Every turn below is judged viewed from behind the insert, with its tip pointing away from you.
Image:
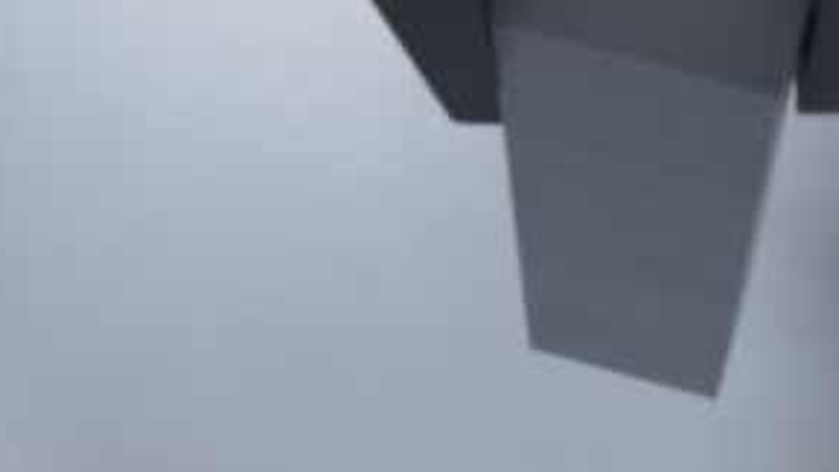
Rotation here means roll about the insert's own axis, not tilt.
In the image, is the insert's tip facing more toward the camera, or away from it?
Away

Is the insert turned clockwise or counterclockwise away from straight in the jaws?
Clockwise
